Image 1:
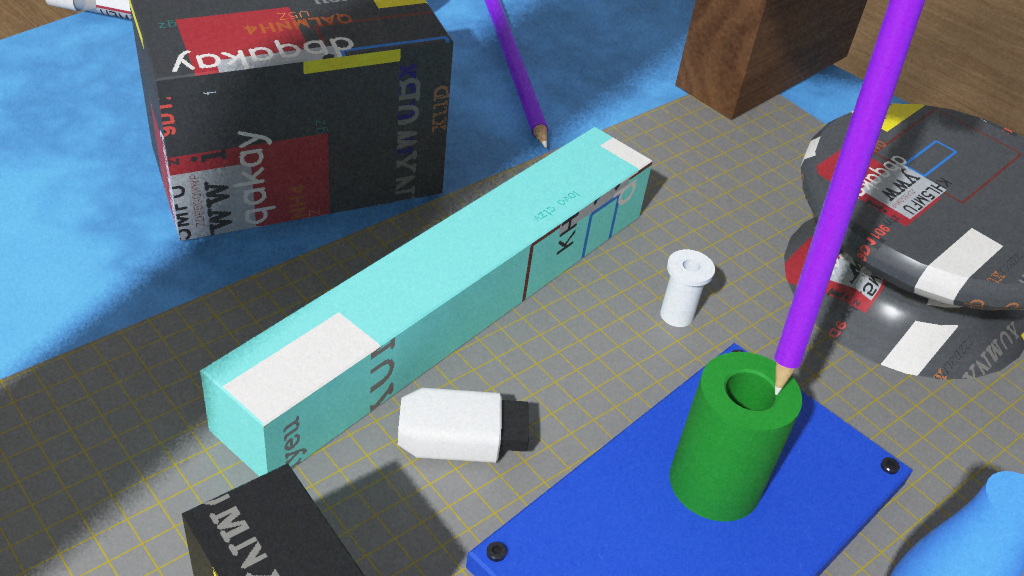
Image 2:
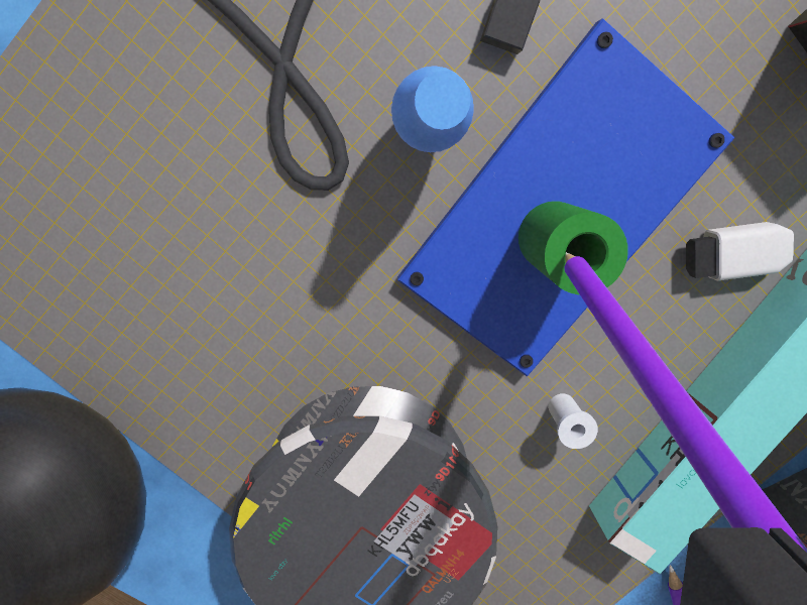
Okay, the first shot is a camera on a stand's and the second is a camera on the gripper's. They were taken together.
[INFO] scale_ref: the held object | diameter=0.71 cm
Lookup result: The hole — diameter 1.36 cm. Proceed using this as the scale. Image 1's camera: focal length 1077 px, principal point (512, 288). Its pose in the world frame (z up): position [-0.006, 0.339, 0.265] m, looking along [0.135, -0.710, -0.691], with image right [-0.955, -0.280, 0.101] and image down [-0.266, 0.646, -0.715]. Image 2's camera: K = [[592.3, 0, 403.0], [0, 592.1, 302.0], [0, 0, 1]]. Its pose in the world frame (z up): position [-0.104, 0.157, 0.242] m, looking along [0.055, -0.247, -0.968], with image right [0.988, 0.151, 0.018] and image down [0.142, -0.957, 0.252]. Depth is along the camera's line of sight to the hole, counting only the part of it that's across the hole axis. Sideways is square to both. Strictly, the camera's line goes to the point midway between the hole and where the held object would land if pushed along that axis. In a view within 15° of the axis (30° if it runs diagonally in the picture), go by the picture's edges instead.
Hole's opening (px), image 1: (751, 389)
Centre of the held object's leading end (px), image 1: (776, 393)
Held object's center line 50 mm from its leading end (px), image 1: (829, 233)
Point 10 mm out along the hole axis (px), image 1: (761, 364)
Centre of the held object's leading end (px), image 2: (566, 253)
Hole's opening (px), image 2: (586, 254)
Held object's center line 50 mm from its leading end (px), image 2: (618, 326)
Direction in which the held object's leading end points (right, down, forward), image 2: [-0.01, -0.44, 0.90]
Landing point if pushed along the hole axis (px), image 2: (566, 253)
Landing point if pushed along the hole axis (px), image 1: (776, 394)

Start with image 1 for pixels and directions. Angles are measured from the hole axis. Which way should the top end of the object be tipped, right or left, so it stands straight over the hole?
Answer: It should be tipped right.

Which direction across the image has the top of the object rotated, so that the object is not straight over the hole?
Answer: Left

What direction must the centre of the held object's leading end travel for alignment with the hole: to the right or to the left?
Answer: Left

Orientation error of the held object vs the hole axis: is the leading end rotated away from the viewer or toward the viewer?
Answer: Toward

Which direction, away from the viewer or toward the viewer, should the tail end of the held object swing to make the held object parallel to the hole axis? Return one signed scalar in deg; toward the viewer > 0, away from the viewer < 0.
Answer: 11

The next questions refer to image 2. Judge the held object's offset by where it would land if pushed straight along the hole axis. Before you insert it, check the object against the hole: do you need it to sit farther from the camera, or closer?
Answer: Farther

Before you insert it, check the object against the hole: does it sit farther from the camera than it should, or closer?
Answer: Closer
